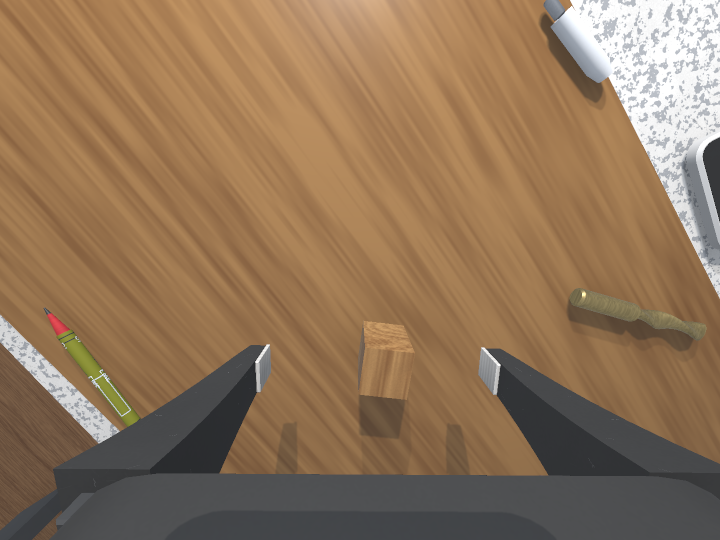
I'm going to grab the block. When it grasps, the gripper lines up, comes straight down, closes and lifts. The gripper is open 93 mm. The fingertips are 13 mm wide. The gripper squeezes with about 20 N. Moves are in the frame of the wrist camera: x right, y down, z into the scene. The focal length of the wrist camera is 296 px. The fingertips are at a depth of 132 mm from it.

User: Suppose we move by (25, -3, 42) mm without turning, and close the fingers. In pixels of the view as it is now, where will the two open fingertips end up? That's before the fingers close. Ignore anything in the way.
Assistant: (334, 332) and (492, 334)

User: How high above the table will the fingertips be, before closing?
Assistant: 14 mm

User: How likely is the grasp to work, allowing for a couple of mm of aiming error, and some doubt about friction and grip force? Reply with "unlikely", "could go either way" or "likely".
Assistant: could go either way

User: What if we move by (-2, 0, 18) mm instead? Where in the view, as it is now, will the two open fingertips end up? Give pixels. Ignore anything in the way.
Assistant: (276, 347) and (460, 349)

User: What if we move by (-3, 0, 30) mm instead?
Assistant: (282, 341) and (452, 344)

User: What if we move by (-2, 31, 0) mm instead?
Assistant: (267, 429) and (475, 431)

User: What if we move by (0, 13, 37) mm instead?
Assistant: (290, 362) and (453, 364)
